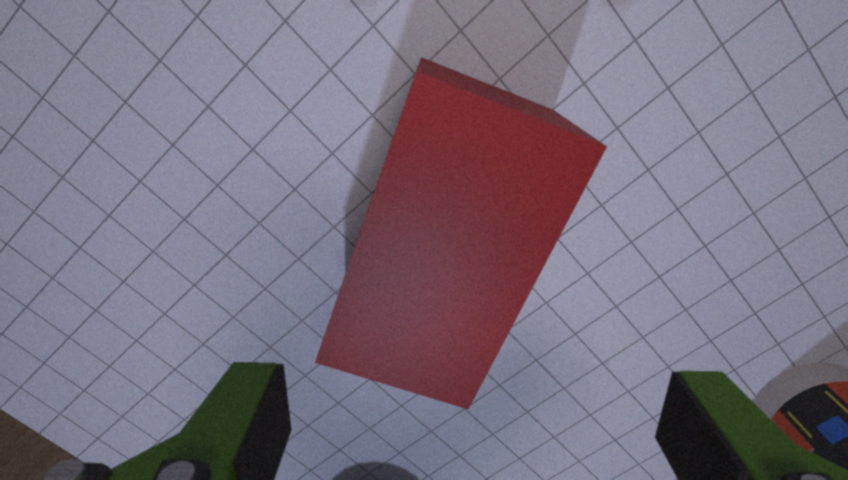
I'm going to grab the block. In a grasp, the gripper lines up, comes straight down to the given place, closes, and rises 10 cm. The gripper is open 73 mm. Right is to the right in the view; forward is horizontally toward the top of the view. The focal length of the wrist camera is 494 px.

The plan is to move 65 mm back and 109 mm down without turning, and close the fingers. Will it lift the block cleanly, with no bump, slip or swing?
No

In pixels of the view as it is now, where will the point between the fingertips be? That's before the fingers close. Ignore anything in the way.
(449, 346)

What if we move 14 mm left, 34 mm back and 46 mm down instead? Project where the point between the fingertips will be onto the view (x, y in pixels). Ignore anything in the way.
(413, 385)
